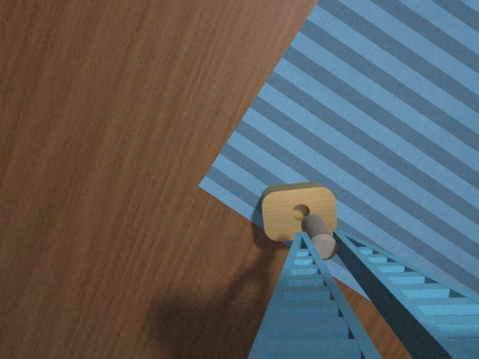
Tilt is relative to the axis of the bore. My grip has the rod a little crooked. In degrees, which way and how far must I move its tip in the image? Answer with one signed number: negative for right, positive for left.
4°
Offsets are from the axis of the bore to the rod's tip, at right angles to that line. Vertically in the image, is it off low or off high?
High
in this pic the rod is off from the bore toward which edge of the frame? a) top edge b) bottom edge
a
